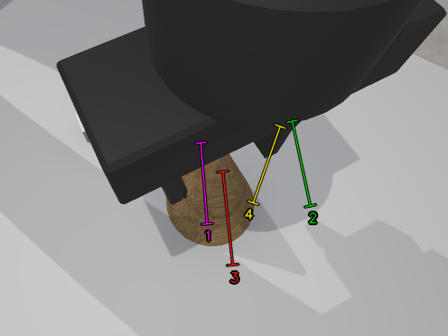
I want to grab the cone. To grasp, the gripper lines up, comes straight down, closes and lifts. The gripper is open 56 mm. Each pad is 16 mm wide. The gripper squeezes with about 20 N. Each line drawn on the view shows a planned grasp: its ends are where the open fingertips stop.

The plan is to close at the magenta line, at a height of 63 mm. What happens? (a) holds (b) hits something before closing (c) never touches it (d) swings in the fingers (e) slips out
a
